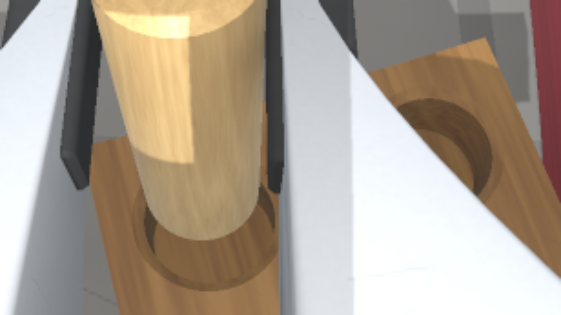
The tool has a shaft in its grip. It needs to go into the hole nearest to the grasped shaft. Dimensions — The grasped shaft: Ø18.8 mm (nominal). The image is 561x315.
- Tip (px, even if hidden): (202, 190)
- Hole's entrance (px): (208, 217)
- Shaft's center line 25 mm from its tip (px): (195, 129)
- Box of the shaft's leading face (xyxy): [156, 149, 247, 233]
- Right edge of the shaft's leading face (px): (247, 182)
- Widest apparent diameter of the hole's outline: 132 px
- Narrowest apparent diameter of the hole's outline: 124 px
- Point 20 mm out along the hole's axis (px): (202, 182)
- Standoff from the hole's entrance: 0.004 m
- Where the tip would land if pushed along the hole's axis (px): (203, 197)
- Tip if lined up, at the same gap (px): (207, 210)
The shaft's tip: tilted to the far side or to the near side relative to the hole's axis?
Near side
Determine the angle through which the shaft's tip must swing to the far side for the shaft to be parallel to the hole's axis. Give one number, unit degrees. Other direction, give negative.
3
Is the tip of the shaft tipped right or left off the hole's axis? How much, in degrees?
1° left
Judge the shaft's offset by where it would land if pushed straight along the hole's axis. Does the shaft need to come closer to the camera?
Yes.
